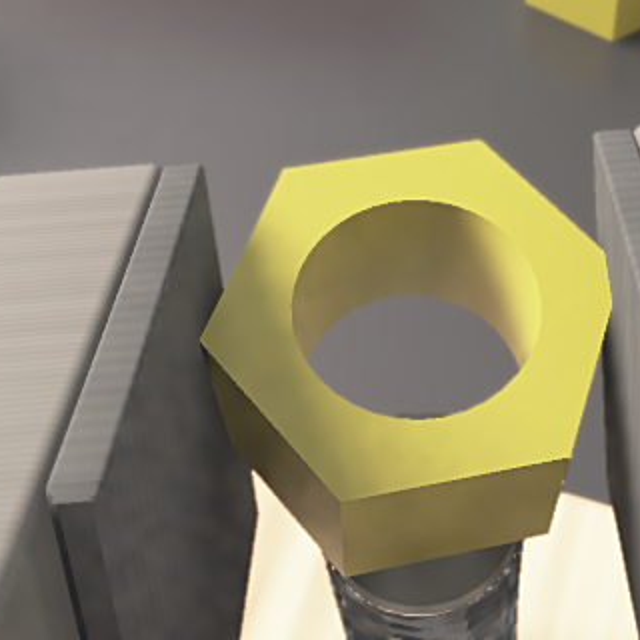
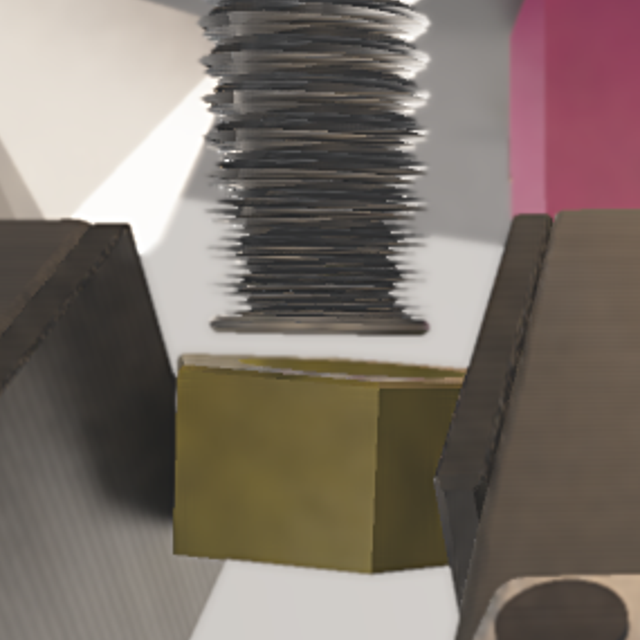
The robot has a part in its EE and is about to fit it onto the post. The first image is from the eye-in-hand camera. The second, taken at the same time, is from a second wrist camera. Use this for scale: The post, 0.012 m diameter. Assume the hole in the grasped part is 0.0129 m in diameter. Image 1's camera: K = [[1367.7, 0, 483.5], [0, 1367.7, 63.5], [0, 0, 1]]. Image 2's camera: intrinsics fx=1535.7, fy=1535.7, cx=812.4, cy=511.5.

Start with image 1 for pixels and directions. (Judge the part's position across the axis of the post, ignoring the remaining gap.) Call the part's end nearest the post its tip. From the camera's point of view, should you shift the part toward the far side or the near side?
The near side

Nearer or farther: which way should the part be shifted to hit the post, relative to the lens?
Nearer

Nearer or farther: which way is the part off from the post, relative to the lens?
Farther

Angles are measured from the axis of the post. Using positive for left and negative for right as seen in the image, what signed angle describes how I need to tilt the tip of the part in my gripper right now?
-3.5°

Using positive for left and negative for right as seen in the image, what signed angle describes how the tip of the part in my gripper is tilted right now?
3.5°
